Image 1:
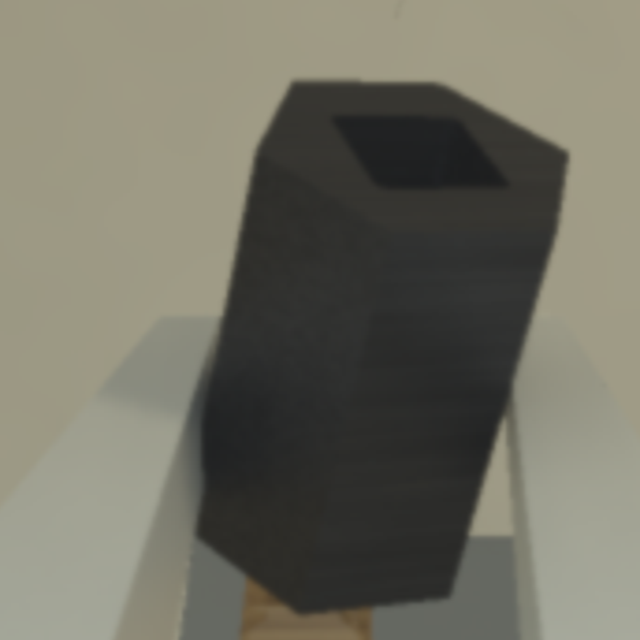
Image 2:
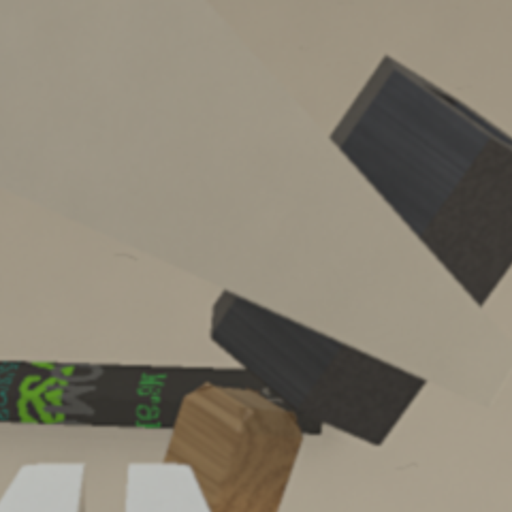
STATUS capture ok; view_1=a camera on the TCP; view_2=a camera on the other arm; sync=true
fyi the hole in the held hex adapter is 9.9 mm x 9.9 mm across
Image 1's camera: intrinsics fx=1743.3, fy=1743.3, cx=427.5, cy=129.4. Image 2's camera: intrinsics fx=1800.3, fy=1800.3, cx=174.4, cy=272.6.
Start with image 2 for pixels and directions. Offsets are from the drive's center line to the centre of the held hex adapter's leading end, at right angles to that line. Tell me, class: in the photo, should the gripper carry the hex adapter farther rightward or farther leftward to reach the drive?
It should carry it farther leftward.
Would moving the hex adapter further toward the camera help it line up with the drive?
Yes
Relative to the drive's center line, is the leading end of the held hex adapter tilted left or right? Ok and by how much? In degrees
left, 16 degrees
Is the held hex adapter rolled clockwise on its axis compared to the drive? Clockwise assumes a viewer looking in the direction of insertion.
no
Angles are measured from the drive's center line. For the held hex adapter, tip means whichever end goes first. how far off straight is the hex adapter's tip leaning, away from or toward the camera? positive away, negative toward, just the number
+2°
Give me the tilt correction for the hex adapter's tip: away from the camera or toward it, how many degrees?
Toward the camera, 2°
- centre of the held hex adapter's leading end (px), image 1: (329, 515)
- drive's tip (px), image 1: (305, 576)
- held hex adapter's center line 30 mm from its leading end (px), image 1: (413, 174)
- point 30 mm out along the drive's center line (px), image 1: (286, 278)
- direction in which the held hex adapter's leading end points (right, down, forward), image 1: [-0.22, 0.87, 0.44]
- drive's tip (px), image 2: (250, 399)
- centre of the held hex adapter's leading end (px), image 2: (292, 376)
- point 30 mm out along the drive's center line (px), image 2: (345, 119)
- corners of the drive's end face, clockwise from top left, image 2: (199, 381), (254, 388), (301, 416), (246, 411)
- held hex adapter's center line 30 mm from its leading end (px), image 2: (464, 133)
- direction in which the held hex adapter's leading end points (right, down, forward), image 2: [-0.55, 0.81, 0.22]
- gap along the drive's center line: 3.5 mm
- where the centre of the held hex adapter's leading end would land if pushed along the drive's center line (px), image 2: (281, 408)
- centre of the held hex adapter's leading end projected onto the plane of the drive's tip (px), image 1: (331, 546)
